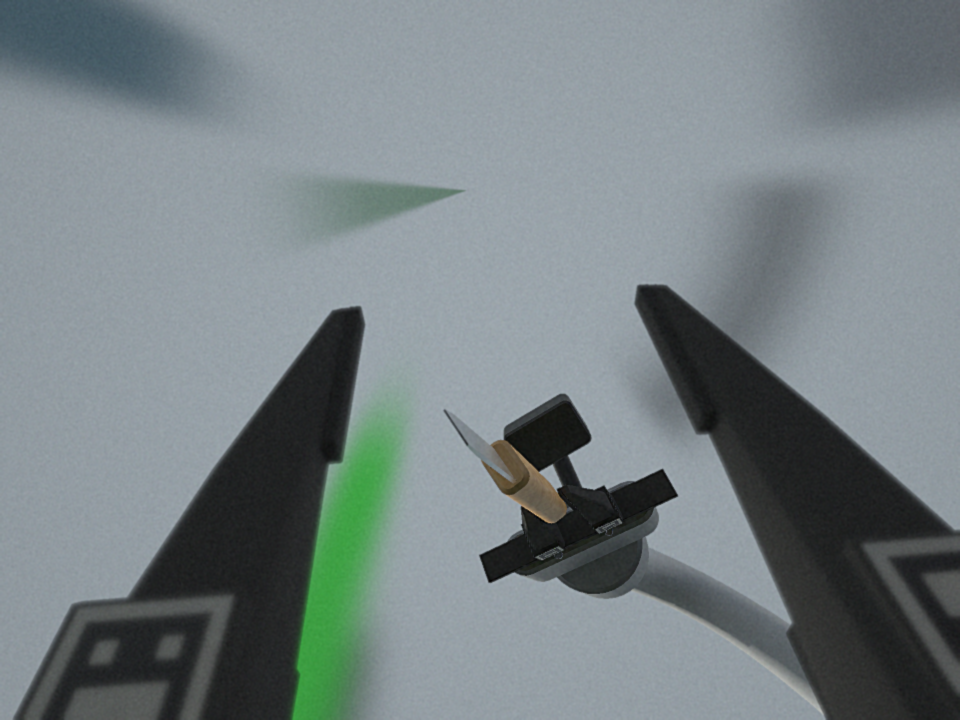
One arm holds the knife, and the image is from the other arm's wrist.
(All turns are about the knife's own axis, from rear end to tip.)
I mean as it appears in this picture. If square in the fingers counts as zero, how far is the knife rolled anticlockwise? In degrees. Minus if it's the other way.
12

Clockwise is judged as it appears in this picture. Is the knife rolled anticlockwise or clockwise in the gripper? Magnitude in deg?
Anticlockwise, 12°
